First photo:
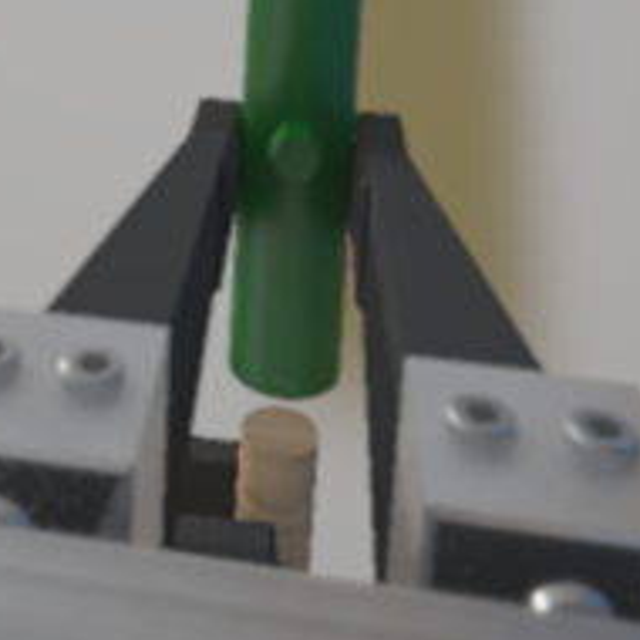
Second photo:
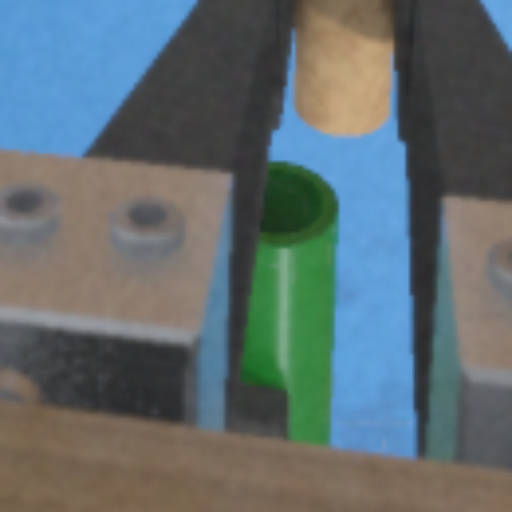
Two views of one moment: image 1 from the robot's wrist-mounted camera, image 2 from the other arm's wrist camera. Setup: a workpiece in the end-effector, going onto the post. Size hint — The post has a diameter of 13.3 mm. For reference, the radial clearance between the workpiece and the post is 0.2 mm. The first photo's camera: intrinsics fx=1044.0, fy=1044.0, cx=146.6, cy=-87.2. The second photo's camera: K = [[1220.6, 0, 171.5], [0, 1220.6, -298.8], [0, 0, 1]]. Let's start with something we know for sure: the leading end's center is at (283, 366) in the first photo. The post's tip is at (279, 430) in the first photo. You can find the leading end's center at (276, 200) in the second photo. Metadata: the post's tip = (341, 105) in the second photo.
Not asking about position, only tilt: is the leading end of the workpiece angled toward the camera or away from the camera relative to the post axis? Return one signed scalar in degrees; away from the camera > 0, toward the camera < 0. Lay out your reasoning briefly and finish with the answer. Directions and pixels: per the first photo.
Leading end at (283, 366)
50 mm back along its center line: (300, 67)
If it were straight, that would be at (301, 68)
The difference has a component of 0.7 px away from the camera
At about 2.03 px/mm, that's 0.7 / 2.03 = 0.3 mm
Its rear end leans asin(0.3 / 50) = 0° that way
Answer: 0
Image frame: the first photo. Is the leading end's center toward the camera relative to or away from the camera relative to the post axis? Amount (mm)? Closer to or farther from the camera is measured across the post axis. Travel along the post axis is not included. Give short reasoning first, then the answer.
The first photo: leading end at (283, 366), post at (279, 430)
The second photo: leading end at (276, 200), post at (341, 105)
Let g be the gap along the axis, d the offset away from the first photo's camera, and s the offset to the right in the first photo
s ≈ 0.0 mm
In the first photo it looks 9.3 mm out along the axis: 0.81 g + 0.58 d = 9.3
In the second photo it looks -8.8 mm across the axis (right is positive): 1.0 d + 0.07 s = -8.8
Solving: g = 17.8 mm, d = -8.8 mm
Answer: 8.8 mm toward
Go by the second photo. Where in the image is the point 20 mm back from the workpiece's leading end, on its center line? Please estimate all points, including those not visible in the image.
(275, 309)
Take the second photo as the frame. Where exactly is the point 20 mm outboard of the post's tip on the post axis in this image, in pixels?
(336, 222)
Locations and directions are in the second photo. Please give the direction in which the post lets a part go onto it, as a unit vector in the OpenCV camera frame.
[-0.01, -0.95, -0.31]
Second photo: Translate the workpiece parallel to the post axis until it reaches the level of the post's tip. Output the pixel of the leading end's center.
(278, 97)
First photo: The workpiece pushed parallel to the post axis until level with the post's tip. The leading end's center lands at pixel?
(277, 465)
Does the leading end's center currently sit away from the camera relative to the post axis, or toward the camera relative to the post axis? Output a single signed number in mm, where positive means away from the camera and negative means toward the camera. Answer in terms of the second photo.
0.9
